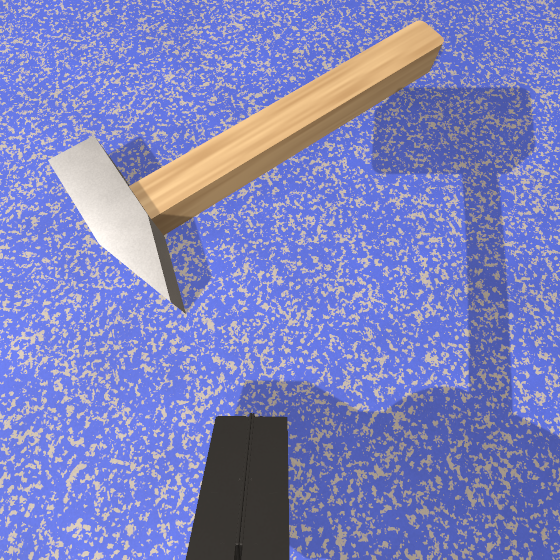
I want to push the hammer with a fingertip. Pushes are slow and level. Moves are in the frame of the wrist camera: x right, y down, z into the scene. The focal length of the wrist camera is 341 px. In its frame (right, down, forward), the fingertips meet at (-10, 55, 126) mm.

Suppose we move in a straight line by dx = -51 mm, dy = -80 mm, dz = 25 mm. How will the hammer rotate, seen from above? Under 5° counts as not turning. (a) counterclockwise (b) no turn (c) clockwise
c

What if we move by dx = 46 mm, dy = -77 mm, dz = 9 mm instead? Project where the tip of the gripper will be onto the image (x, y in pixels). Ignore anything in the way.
(370, 224)
